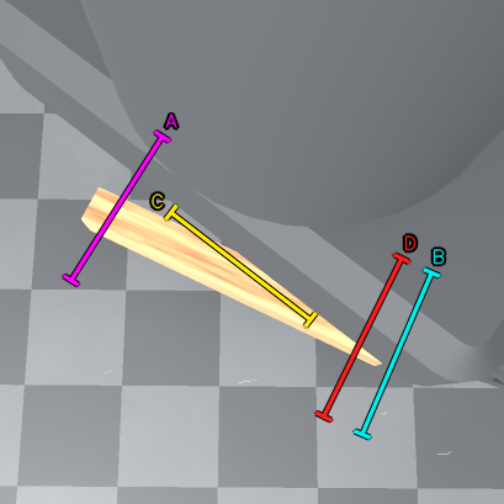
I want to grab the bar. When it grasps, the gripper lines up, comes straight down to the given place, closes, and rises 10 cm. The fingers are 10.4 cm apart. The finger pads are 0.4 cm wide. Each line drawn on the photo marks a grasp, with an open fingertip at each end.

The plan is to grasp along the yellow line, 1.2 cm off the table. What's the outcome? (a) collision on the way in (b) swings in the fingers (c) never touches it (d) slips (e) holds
a
